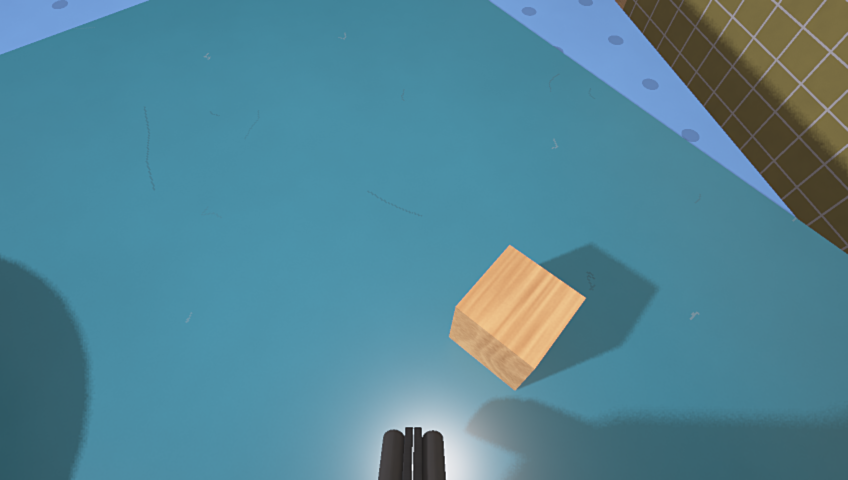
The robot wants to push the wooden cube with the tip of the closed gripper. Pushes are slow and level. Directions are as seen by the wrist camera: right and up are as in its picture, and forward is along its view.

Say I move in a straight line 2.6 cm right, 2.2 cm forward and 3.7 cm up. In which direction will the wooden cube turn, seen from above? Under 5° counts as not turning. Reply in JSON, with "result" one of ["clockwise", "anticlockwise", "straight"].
{"result": "clockwise"}

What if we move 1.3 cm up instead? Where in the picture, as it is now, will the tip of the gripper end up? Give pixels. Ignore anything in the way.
(413, 398)
